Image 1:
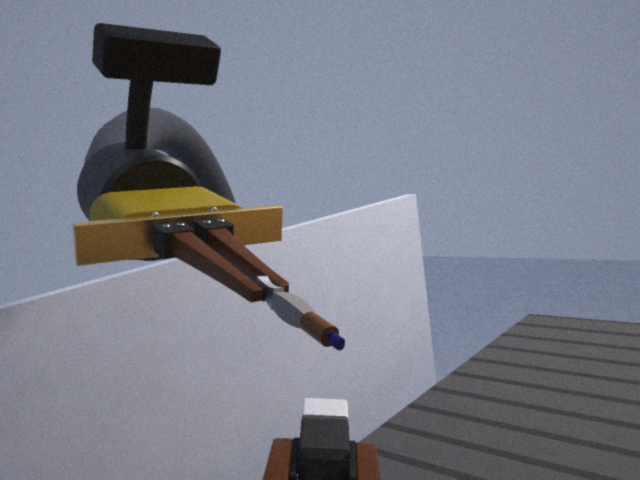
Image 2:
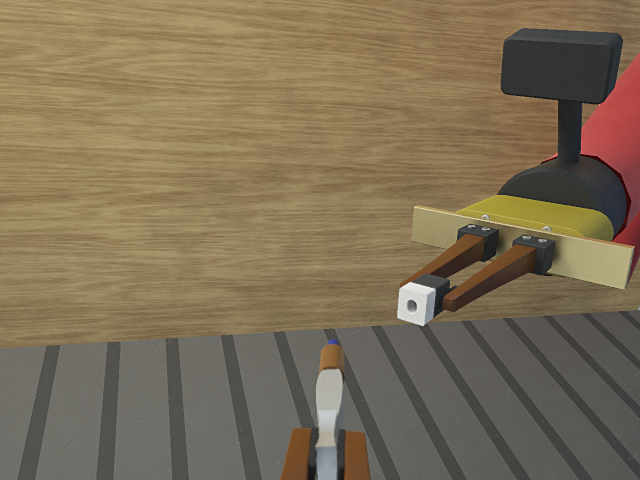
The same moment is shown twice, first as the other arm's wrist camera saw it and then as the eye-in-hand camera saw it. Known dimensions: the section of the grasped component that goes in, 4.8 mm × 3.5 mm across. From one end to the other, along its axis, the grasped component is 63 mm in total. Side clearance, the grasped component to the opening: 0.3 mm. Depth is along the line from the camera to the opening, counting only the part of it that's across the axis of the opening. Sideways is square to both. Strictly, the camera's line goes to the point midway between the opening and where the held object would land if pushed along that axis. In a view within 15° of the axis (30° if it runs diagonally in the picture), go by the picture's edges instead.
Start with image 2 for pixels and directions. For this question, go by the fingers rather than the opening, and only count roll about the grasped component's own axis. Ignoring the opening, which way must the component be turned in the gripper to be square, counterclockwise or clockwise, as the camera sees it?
It must be turned clockwise in the gripper.

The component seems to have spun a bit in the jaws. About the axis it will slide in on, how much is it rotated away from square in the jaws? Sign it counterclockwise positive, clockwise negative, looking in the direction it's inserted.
7°

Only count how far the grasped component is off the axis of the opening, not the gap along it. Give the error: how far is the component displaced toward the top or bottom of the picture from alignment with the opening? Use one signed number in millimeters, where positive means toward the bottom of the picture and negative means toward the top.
-3.8 mm

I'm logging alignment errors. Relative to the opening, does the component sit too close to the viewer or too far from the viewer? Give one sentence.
It sits too far from the viewer.

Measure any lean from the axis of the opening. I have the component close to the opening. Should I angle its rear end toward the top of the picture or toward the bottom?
Top

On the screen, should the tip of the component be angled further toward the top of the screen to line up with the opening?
No

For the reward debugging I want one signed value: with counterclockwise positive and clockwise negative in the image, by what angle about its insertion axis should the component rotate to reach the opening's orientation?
-7°

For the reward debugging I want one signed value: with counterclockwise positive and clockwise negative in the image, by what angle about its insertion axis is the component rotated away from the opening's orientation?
7°

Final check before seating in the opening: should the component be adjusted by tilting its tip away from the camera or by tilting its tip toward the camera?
It should be adjusted by tilting its tip 25° toward the camera.

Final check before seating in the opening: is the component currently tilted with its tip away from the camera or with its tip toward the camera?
It is tilted with its tip 25° away from the camera.

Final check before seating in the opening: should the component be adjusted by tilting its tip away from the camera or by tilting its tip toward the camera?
It should be adjusted by tilting its tip 25° toward the camera.
